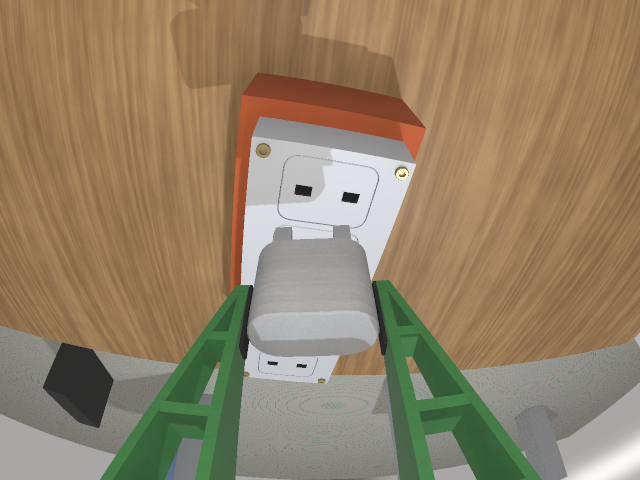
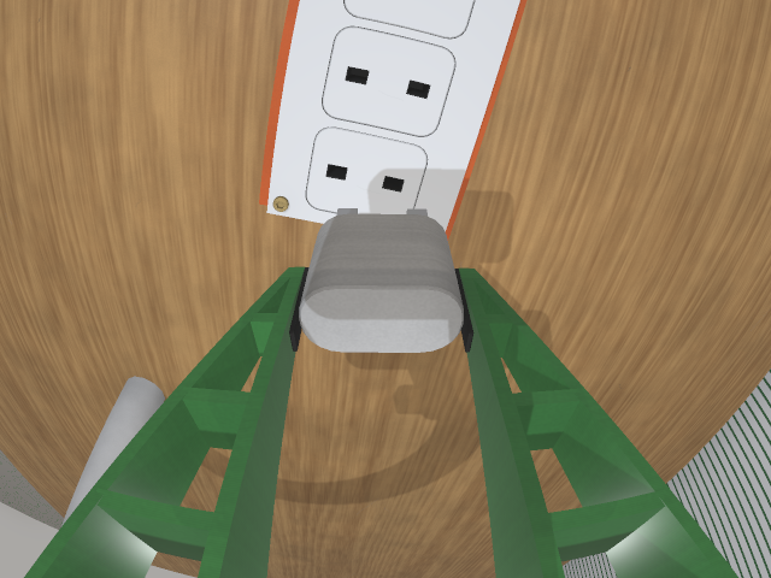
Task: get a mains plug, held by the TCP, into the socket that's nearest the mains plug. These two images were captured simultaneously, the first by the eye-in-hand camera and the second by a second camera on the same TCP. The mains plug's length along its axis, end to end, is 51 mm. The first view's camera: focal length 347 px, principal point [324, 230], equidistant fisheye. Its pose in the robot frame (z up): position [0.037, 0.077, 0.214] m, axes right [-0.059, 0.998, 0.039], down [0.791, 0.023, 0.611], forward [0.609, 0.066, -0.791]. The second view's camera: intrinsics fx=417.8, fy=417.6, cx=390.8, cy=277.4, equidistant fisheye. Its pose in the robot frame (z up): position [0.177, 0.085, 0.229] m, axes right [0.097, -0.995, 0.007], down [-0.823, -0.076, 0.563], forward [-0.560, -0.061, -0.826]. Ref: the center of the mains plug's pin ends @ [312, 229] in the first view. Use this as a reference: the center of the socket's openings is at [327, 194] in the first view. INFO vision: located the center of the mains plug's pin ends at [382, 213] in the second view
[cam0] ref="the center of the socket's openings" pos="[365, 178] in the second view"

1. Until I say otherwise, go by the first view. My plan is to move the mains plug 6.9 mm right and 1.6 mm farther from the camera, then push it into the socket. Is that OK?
No. Tilt the mains plug's back end 2° farther from the camera, pivoting on its leading end. Twist it 12° clockwise, as seen from its back end. Then make that move, and push it straight in.
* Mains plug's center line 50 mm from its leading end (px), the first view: [313, 333]
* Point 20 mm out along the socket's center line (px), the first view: [329, 219]
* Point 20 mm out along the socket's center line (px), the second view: [362, 198]
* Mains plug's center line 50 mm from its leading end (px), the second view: [381, 318]
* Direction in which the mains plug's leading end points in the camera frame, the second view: [-0.01, -0.60, 0.80]
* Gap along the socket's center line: 28.1 mm
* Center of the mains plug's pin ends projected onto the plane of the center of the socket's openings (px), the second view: [383, 181]
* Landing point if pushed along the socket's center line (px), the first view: [311, 191]
